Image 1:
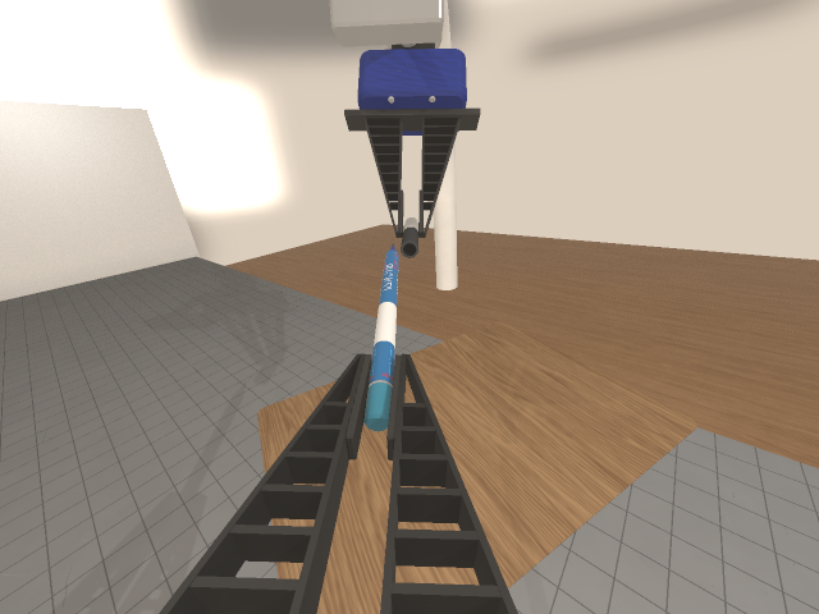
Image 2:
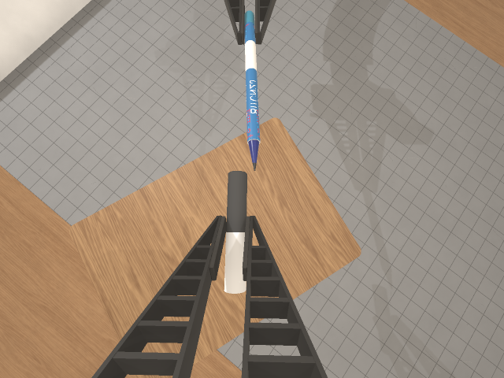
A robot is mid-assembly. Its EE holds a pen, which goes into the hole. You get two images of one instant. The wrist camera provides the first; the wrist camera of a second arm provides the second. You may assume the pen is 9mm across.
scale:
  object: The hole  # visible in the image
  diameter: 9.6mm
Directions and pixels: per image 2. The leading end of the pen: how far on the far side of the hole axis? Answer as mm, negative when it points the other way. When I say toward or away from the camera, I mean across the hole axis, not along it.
-5.1
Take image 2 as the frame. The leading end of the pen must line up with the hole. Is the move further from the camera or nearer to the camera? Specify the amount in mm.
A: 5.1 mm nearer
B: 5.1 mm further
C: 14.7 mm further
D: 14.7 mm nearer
B
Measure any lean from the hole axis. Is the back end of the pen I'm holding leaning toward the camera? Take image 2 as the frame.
No.
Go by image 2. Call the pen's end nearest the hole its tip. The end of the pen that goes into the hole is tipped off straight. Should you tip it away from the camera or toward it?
away
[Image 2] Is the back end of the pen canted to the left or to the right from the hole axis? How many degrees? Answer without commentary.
Left, 2°
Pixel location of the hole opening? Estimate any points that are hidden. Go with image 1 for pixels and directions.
(409, 249)
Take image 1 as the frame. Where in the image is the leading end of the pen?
(393, 244)
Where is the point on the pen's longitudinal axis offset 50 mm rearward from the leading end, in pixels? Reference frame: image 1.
(390, 277)
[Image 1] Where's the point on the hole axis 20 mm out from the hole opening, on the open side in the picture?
(408, 259)
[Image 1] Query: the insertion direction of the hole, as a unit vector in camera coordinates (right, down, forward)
[0.03, -0.49, 0.87]
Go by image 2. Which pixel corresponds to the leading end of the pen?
(254, 170)
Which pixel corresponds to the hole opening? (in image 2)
(237, 173)
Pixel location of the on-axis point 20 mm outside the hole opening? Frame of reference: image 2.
(238, 145)
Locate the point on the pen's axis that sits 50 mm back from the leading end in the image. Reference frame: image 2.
(252, 107)
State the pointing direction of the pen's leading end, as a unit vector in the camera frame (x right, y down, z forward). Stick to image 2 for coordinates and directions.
[0.03, 0.96, -0.29]
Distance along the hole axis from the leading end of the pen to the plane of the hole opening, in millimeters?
0.5 mm
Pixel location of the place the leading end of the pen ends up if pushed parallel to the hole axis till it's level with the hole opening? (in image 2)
(254, 171)
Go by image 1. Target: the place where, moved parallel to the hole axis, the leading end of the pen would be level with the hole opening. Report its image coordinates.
(393, 243)
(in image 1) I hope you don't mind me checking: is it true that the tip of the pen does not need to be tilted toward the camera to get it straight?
Yes
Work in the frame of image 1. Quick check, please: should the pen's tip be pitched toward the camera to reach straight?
No
